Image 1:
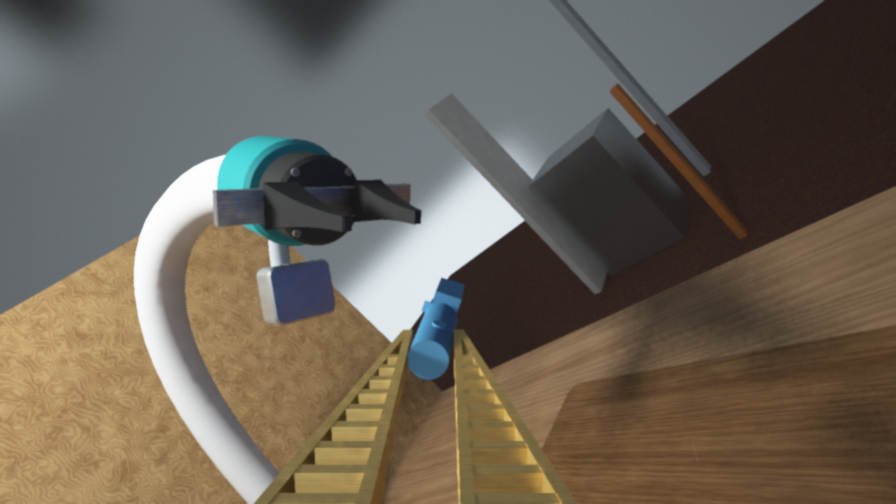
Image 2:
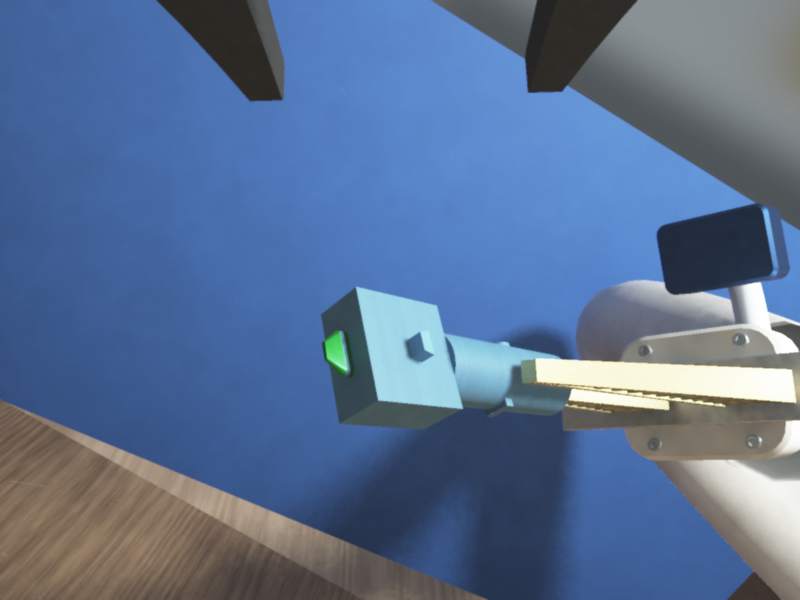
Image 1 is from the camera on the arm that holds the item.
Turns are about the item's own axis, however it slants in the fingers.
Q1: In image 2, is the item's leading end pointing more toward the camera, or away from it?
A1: Toward
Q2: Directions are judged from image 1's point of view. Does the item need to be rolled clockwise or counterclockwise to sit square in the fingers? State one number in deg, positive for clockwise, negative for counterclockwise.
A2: -17.7
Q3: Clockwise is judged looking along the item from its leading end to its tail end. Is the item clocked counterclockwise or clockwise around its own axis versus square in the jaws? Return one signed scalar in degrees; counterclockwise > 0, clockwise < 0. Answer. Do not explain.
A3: 17.7
